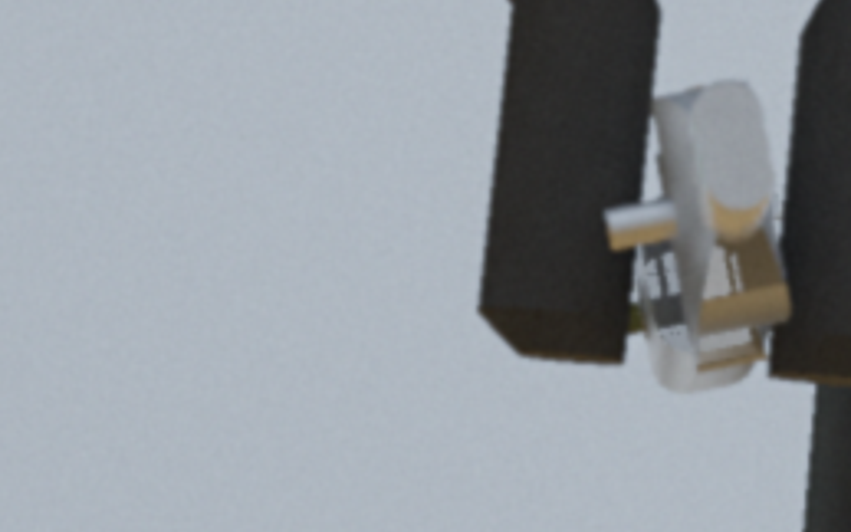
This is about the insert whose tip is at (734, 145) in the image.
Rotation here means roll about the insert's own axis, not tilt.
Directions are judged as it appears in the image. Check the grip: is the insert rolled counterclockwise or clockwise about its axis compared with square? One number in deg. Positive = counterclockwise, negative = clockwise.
16
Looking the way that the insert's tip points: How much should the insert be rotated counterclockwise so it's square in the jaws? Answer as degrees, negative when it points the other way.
16
